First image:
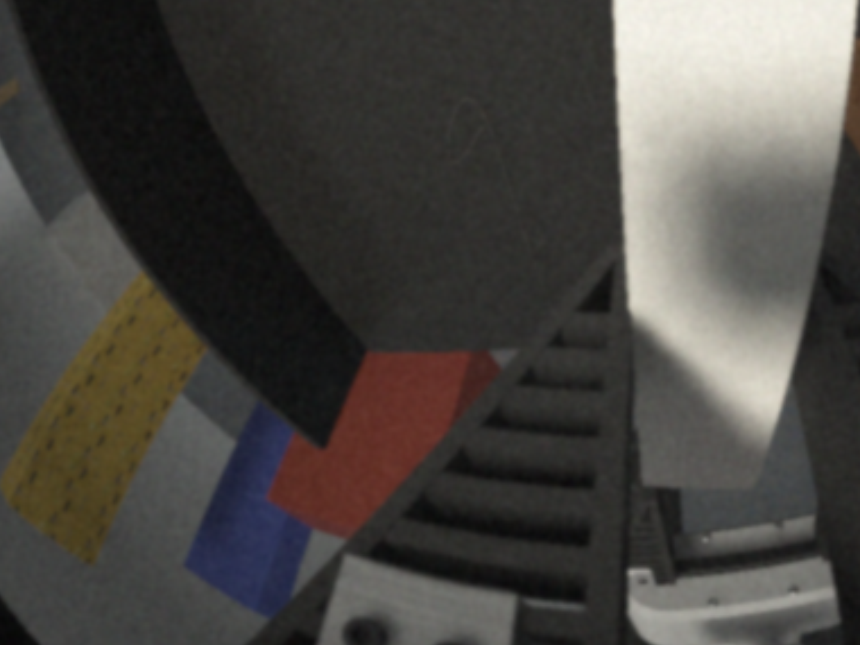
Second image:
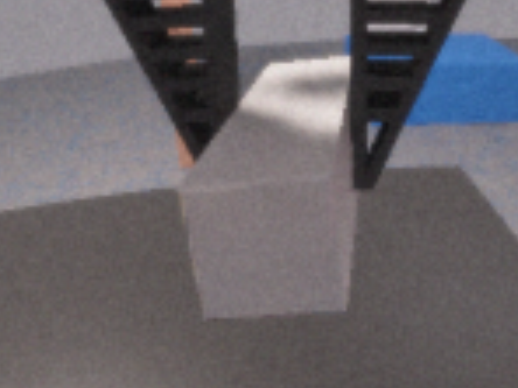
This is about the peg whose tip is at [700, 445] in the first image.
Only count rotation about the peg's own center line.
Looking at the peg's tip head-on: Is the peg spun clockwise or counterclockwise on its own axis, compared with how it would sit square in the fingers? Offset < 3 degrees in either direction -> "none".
Counterclockwise
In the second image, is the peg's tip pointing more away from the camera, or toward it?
Toward
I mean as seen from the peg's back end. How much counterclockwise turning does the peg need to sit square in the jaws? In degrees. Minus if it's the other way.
6
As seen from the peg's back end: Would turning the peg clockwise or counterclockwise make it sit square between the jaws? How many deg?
Counterclockwise, 6 degrees
